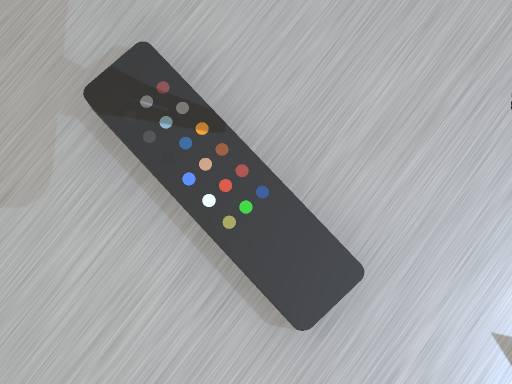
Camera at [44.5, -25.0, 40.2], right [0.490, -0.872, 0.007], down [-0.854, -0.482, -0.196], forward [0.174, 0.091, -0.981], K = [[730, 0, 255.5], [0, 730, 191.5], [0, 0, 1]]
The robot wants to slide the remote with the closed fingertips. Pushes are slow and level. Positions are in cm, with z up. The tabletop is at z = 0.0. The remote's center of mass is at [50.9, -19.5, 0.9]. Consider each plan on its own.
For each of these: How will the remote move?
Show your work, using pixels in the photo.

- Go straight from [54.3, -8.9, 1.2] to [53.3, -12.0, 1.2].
Center of mass: [221, 183]
Path: [89, 42] to [127, 83]
The line of the push goes through the center of mass.
That leaves almost no lever to turn it.
Answer: It slides along with almost no turn.

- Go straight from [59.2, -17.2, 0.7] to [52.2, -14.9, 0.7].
Center of mass: [221, 183]
Path: [259, 43] to [162, 127]
Looking along the push, its line passes 4.7 cm right of the center of mass.
Pushing on the right turns it counterclockwise.
Answer: It slides, and turns counterclockwise by about 15° (seen from above).

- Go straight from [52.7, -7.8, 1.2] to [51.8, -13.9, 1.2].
Center of mass: [221, 183]
Path: [57, 56] to [141, 121]
The line of the push goes through the center of mass.
That leaves almost no lever to turn it.
Answer: It slides along with almost no turn.

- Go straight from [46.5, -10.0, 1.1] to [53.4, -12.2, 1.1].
Center of mass: [221, 183]
Path: [30, 168] to [130, 84]
Looking along the push, its line passes 7.7 cm left of the center of mass.
Pushing on the left turns it clockwise.
Answer: It slides, and turns clockwise by about 15° (seen from above).

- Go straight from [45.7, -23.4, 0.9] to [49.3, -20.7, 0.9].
Center of mass: [221, 183]
Path: [237, 304] to [227, 220]
Looking along the push, its line passes 0.1 cm right of the center of mass.
The fingertip meets that side 54° from head-on, so it slides along it, and the force ends up right of the center of mass.
That turns it counterclockwise.
Answer: It slides, and turns counterclockwise by about 10° (seen from above).

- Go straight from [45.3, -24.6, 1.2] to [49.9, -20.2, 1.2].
Center of mass: [221, 183]
Path: [252, 321] to [223, 206]
Looking along the push, its line passes 0.2 cm left of the center of mass.
The fingertip meets that side 61° from head-on, so it slides along it, and the force ends up right of the center of mass.
That turns it counterclockwise.
Answer: It slides, and turns counterclockwise by about 10° (seen from above).

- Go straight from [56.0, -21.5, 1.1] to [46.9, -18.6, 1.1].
Center of mass: [221, 183]
Path: [298, 124] to [170, 240]
Looking along the push, its line passes 0.5 cm left of the center of mass.
Pushing on the left turns it clockwise.
Answer: It slides, and turns clockwise by about 40° (seen from above).

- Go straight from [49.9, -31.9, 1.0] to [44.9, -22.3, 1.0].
Center of mass: [221, 183]
Path: [415, 313] to [212, 306]
Looking along the push, its line passes 6.6 cm left of the center of mass.
Pushing on the left turns it clockwise.
Answer: It slides, and turns clockwise by about 25° (seen from above).
